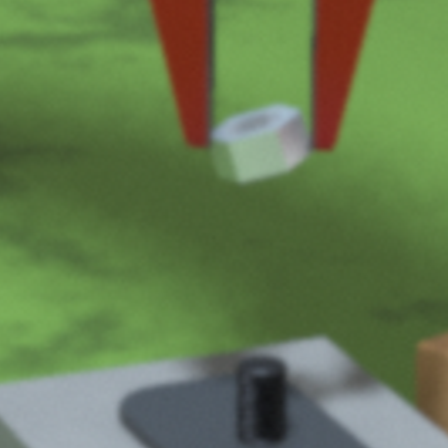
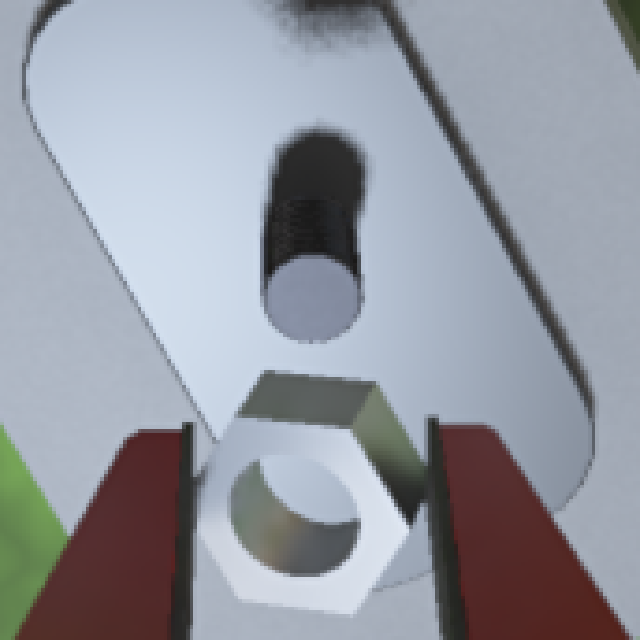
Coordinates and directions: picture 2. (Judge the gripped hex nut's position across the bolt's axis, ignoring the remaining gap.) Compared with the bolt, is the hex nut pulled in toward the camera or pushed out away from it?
Pulled in
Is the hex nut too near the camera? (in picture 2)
Yes
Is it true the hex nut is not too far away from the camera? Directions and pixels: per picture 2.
Yes
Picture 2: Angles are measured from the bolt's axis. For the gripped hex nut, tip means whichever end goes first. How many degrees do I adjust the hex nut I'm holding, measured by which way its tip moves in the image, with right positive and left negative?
-17.0°
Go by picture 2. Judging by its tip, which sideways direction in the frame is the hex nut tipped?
Right
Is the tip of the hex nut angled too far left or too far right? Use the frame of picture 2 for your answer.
Too far right
